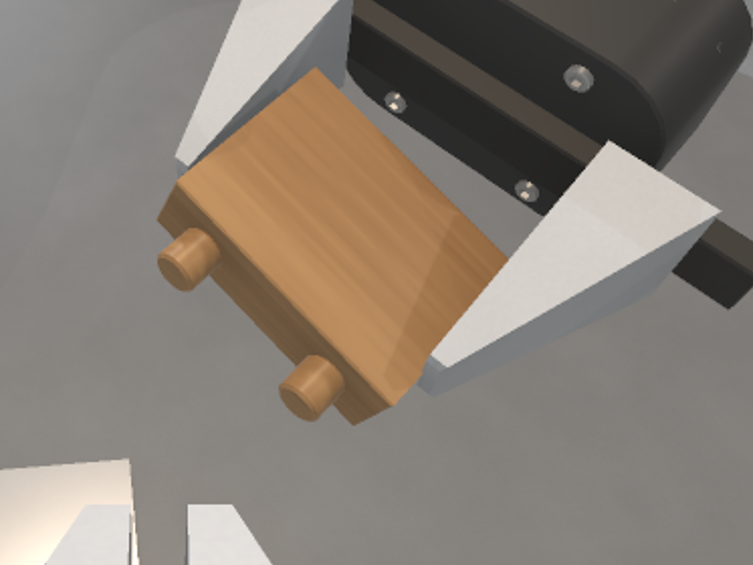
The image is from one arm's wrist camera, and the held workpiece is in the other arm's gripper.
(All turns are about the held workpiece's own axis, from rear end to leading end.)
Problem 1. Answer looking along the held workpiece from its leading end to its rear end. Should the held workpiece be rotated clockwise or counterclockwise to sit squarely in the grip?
counterclockwise
